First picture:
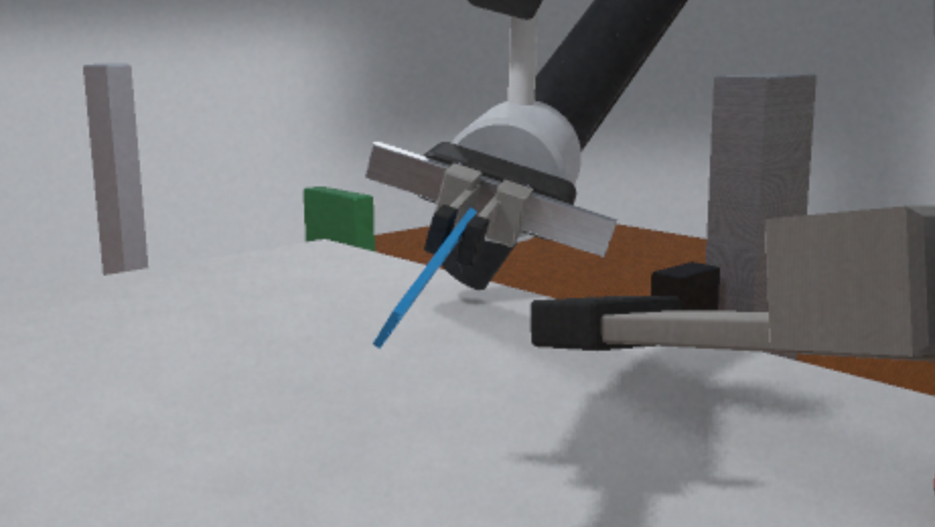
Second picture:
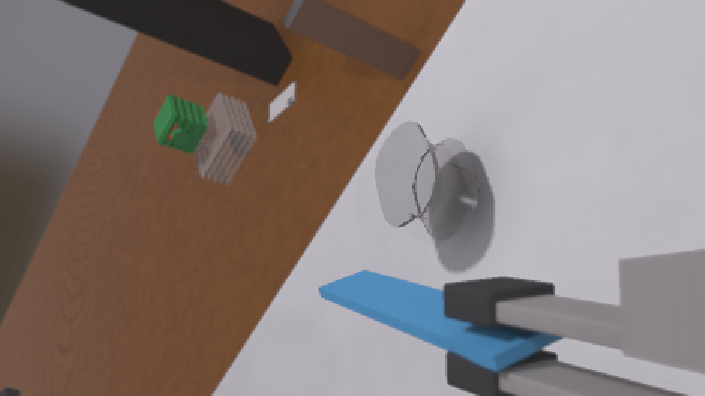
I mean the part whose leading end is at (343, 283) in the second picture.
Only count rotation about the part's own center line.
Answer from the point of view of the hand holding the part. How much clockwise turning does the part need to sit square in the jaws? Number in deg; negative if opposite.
15.6

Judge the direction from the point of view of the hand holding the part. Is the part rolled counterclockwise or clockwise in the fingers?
counterclockwise

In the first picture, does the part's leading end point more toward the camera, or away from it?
toward

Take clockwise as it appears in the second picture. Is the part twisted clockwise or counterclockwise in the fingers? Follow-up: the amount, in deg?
counterclockwise, 15.6°

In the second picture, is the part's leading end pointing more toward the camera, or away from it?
away
